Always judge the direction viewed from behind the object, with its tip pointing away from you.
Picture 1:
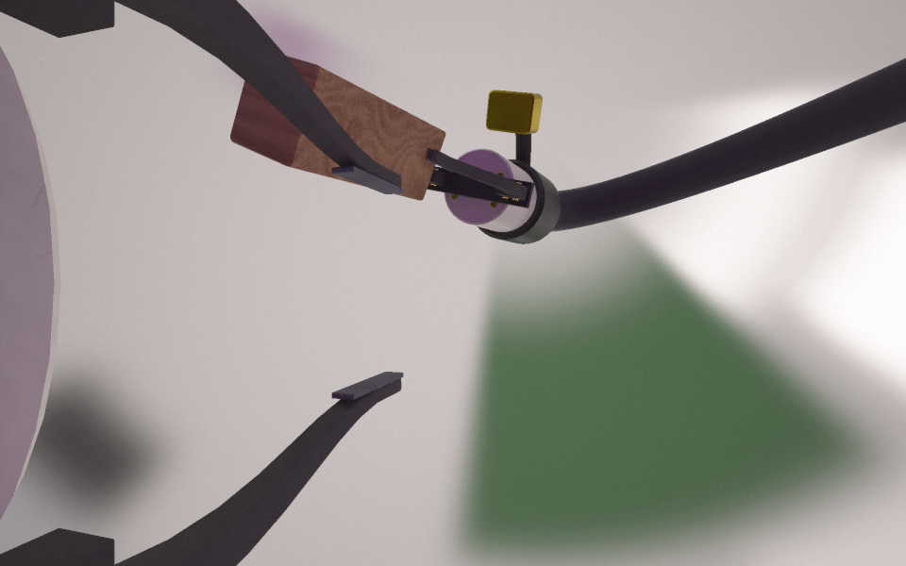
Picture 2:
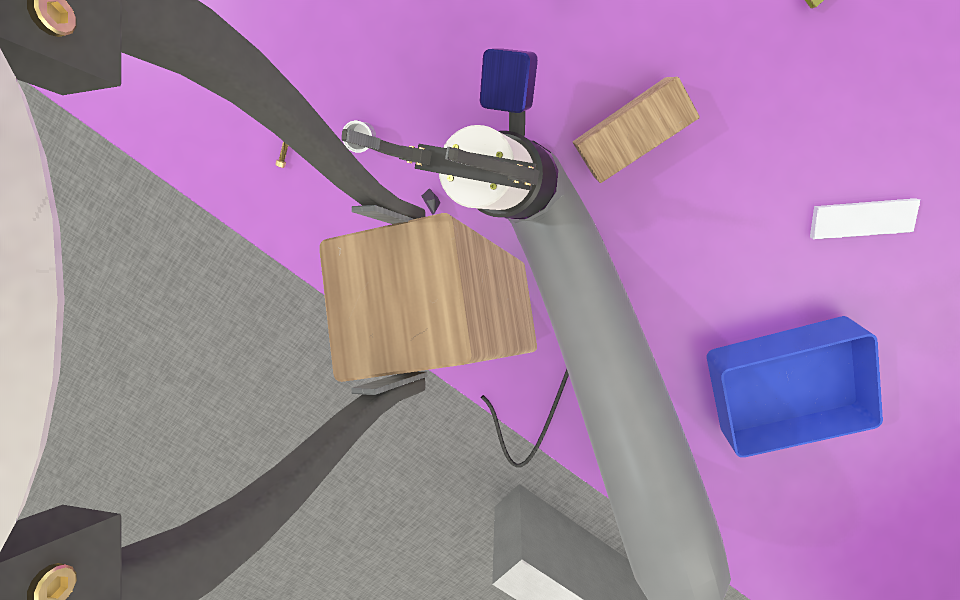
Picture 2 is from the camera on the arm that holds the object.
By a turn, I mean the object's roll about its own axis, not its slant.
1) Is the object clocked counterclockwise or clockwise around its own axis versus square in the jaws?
Counterclockwise
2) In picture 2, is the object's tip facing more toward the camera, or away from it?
Away
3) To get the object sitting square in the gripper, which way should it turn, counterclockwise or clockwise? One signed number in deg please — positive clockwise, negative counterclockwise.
+9
